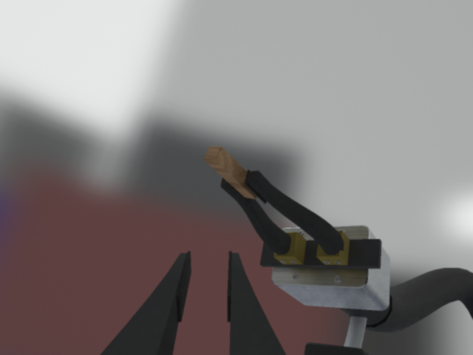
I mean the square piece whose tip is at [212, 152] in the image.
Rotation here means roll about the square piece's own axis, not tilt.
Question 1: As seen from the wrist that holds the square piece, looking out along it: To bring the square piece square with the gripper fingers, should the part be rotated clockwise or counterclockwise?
Clockwise
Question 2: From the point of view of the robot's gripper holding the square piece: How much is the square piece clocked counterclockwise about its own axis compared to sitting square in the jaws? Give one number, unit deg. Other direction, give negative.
14
